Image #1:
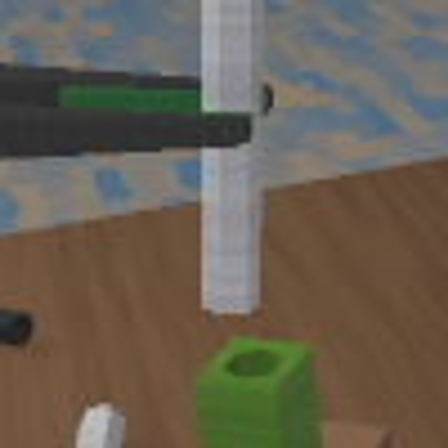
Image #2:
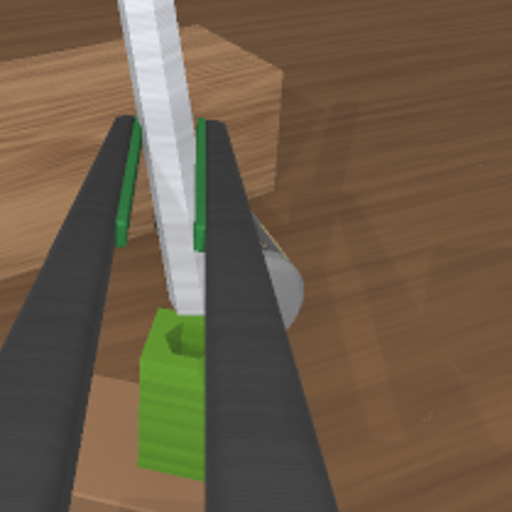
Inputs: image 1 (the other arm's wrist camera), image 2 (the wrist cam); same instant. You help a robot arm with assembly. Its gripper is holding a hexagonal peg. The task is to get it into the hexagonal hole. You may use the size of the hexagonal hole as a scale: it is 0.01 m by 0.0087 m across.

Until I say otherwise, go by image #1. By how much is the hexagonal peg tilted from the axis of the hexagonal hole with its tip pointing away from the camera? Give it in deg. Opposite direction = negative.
-9
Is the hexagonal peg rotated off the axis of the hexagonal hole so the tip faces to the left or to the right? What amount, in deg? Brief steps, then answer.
Tip at [230, 305]
30 mm back along its center line: [232, 120]
If it were straight, that would be at [209, 129]
The difference has a component of 24.1 px to the right
At about 6.53 px/mm, that's 24.1 / 6.53 = 3.7 mm
Its upper end leans asin(3.7 / 30) = 7° that way, so its tip points to the left
=> left, 7 degrees
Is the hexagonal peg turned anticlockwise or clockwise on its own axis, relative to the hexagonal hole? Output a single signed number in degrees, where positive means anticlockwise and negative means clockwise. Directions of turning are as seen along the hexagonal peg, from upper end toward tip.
1
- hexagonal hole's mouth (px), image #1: [253, 363]
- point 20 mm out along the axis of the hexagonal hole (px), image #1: [240, 251]
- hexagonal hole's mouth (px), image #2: [190, 339]
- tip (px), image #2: [195, 300]
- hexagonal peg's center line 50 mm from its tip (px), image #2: [150, 31]
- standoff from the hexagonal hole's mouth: 10.7 mm
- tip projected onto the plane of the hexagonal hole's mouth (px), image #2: [193, 349]
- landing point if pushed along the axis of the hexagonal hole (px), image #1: [238, 364]
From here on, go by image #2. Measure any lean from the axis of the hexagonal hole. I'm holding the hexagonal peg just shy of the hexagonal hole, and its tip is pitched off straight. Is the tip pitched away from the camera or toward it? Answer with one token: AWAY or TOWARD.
TOWARD
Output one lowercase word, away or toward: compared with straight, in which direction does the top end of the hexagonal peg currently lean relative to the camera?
away
